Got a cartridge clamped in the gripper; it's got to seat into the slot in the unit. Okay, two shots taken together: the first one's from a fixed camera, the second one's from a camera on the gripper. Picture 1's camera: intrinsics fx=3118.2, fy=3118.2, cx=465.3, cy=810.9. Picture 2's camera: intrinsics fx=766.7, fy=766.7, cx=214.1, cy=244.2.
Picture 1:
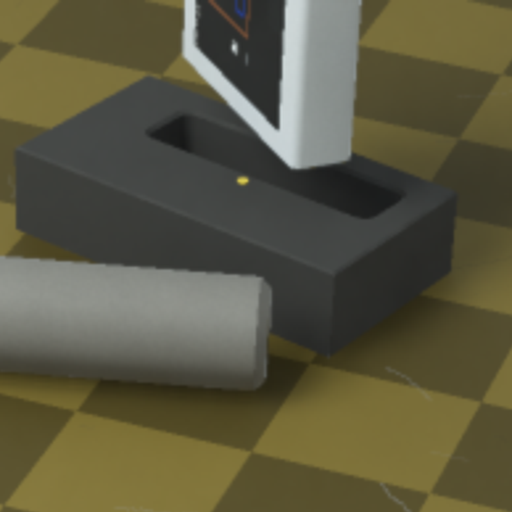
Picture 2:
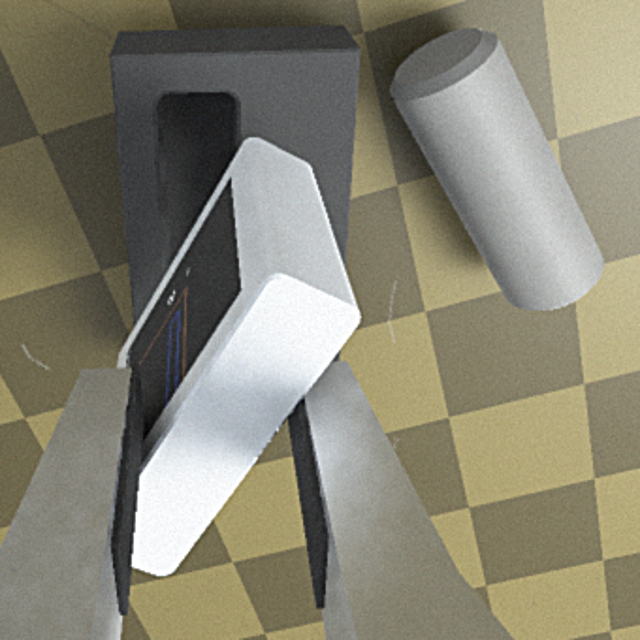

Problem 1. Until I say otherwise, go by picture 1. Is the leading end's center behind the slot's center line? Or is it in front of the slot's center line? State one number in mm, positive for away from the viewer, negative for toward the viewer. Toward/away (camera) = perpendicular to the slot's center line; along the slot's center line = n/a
0.1

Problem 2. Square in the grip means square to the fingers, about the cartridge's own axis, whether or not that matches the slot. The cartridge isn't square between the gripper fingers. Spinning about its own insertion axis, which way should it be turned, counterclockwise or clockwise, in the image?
counterclockwise

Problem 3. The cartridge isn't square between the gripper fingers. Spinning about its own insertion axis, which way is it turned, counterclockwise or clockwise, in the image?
clockwise

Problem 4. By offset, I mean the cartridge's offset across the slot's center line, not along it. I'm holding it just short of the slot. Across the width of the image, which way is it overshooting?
To the left.

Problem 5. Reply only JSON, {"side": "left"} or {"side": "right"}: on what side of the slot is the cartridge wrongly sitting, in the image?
{"side": "left"}

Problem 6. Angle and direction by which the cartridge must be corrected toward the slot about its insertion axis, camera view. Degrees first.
30° counterclockwise

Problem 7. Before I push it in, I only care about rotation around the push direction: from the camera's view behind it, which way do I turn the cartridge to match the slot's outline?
Counterclockwise

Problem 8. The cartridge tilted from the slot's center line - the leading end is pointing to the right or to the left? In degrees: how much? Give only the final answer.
0°
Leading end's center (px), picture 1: (264, 107)
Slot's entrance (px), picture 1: (274, 162)
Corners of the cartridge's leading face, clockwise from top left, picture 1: (183, 55), (237, 47), (350, 161), (293, 170)
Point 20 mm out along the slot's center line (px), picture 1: (279, 69)
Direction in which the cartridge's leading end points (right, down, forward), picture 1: [-0.09, 0.78, 0.62]
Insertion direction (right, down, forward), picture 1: [-0.09, 0.78, 0.62]
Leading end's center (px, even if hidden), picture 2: (208, 268)
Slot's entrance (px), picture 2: (201, 228)
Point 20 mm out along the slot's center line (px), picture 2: (201, 282)
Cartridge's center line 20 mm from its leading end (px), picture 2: (210, 332)
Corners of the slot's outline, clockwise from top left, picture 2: (155, 94), (236, 92), (239, 340), (170, 343)
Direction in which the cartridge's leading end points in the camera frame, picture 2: [-0.02, -0.48, 0.88]
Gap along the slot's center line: 11.8 mm
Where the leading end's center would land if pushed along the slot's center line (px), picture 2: (208, 238)
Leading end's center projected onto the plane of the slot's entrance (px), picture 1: (262, 161)

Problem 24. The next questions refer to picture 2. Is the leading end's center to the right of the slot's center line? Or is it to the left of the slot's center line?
Right

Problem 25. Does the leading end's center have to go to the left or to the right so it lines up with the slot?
Left

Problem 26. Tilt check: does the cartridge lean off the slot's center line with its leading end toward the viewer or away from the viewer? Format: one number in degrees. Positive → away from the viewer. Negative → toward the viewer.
0
